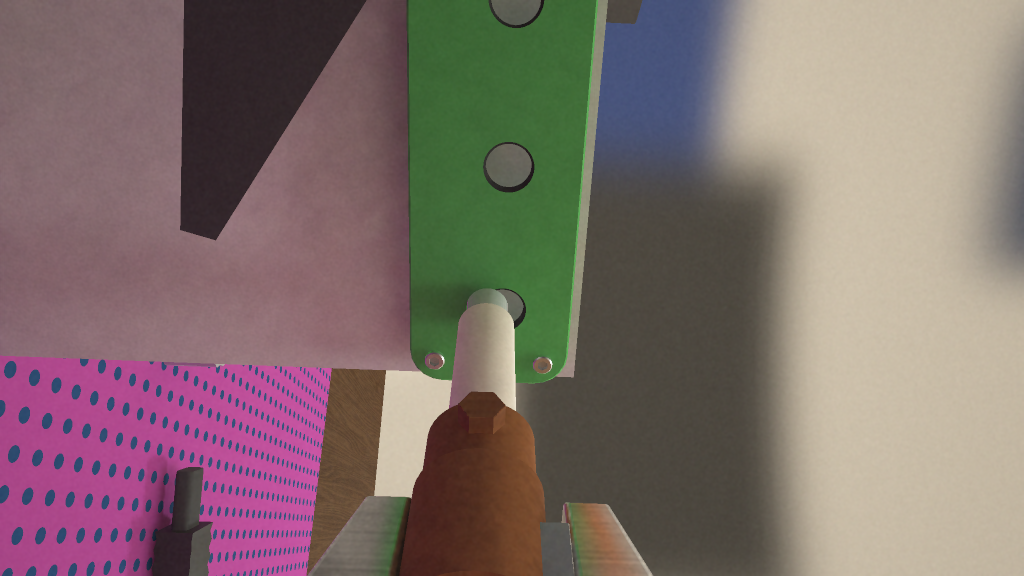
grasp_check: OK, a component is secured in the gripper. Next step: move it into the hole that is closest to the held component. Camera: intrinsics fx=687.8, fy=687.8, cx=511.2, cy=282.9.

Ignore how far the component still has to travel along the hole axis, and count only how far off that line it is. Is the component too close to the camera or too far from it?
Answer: Too close
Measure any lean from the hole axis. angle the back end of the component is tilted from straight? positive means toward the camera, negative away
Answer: -6°
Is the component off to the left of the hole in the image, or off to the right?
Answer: It's off to the left.
